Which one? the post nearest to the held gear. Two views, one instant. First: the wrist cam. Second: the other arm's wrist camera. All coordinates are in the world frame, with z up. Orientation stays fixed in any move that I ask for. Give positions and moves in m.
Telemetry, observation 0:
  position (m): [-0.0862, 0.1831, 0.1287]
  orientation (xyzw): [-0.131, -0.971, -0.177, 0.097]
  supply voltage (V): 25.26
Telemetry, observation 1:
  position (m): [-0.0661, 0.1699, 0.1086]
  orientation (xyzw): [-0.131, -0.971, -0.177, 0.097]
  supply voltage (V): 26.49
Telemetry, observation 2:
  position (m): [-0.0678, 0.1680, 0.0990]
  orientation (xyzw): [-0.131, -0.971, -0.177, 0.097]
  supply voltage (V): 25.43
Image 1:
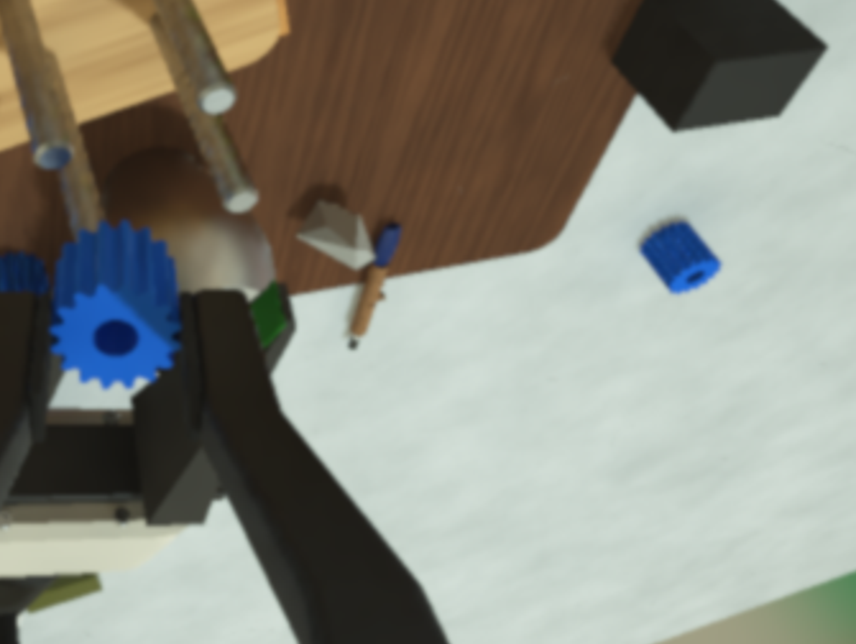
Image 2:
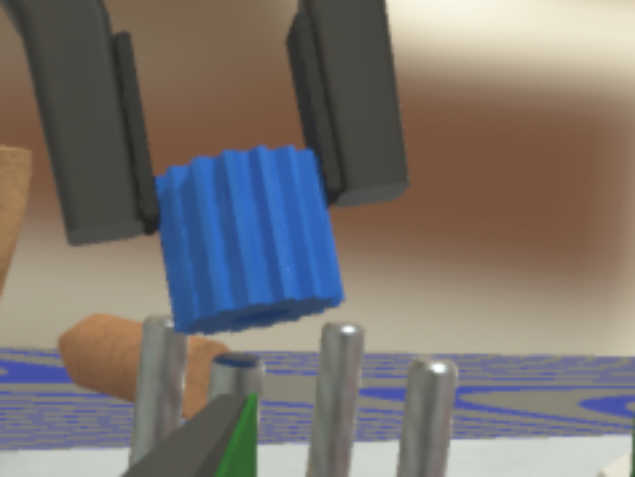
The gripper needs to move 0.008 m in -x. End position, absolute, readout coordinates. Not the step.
[-0.0758, 0.1680, 0.0990]
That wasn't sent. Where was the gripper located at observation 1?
[-0.0661, 0.1699, 0.1086]
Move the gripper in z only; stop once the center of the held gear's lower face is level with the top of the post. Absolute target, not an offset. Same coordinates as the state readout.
[-0.0678, 0.1680, 0.0938]
